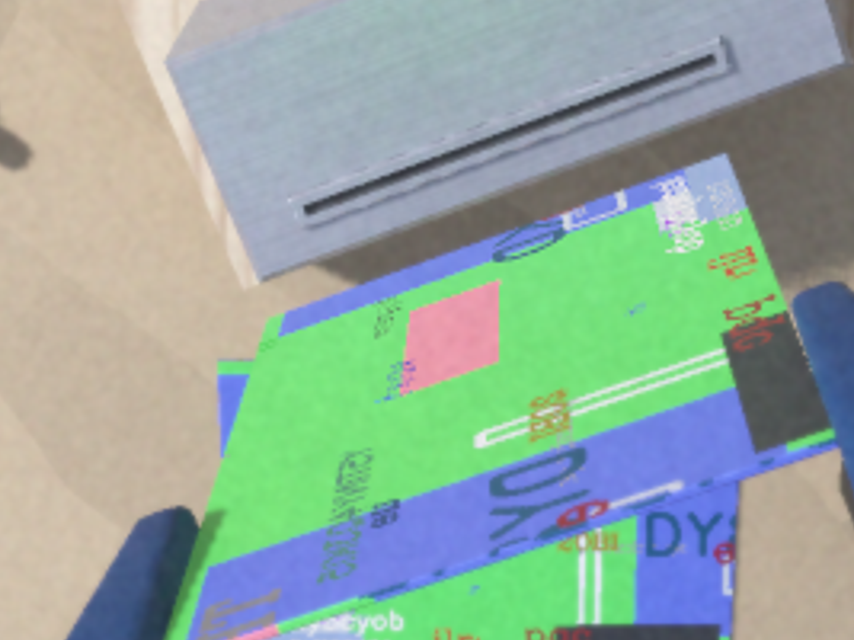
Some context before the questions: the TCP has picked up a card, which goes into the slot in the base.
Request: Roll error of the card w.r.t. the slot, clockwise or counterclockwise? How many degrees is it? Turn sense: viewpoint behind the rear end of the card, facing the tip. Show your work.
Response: Across its tip, its midline runs from (280, 317) to (714, 160)
Matched to the slot, that would run from (280, 317) to (714, 160)
So it's rolled about 0°
Answer: 0°

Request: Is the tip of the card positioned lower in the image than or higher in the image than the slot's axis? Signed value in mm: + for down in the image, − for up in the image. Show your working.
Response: Tip at (494, 240), slot at (507, 136)
Gap along the axis ≈ 34.4 mm
Pushed straight in, it lands at (489, 161)
Its miss has a component of 25.7 px down in the image
Scale that way ≈ 7.85 px/mm
Offset = 25.7 / 7.85 = 3.3 mm
Answer: 3.3

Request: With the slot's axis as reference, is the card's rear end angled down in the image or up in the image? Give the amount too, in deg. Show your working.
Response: Tip at (494, 240)
50 mm back along its center line: (491, 394)
If it were straight, that would be at (502, 400)
The difference has a component of 5.9 px up in the image
At about 10.45 px/mm, that's 5.9 / 10.45 = 0.6 mm
Its rear end leans asin(0.6 / 50) = 1° that way, so its tip points down in the image
Answer: Up, 1°

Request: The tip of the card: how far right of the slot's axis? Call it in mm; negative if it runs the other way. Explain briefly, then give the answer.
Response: Tip at (494, 240), slot at (507, 136)
Gap along the axis ≈ 34.4 mm
Pushed straight in, it lands at (489, 161)
Its miss has a component of 16.9 px left
Scale that way ≈ 8.01 px/mm
Offset = 16.9 / 8.01 = 2.1 mm
Answer: -2.1

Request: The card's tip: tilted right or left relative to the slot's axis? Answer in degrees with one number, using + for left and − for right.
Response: -1

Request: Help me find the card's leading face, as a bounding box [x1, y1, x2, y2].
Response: [279, 157, 716, 321]

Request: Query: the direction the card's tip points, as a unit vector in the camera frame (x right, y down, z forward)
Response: [0.03, -0.38, 0.93]

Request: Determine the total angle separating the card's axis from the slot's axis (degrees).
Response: 1°
